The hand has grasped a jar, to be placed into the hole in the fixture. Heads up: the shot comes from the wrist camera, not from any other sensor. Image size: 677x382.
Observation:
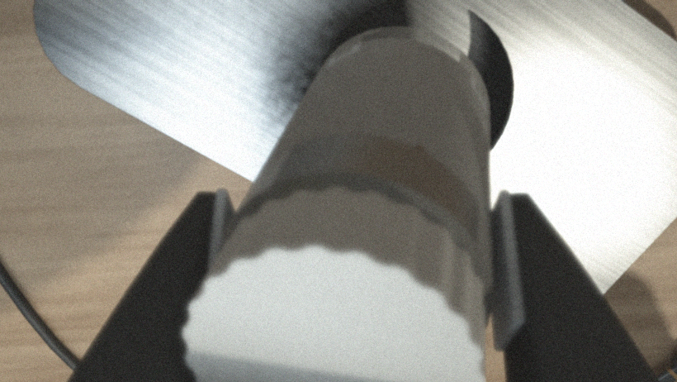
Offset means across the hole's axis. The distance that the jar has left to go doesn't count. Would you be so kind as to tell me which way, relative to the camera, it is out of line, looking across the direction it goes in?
Toward the camera
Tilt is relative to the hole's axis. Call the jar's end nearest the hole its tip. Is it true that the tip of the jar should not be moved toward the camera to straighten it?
Yes
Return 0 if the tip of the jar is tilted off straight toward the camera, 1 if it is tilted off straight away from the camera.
0
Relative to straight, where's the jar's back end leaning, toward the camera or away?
It's leaning away from the camera.
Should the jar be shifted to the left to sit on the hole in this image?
No
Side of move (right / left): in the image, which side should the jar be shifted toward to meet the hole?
Right
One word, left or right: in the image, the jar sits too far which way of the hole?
left
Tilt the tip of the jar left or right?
Left
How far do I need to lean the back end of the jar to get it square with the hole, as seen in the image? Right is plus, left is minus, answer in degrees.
10°
